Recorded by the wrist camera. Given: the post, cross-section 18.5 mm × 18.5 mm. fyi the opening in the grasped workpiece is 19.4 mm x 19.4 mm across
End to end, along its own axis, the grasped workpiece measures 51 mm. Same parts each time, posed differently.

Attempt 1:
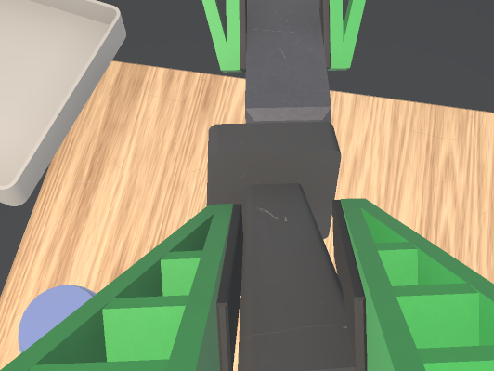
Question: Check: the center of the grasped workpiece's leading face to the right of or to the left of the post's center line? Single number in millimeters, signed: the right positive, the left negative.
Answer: -4.4
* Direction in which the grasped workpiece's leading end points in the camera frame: [-0.13, -0.60, 0.79]

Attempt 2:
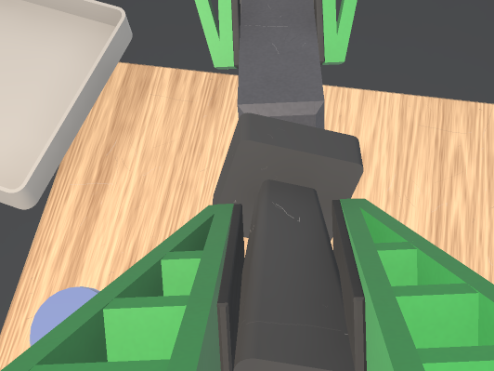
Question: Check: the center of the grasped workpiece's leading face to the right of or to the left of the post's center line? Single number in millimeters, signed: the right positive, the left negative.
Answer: 0.1
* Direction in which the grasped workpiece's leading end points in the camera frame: [-0.03, -0.58, 0.81]
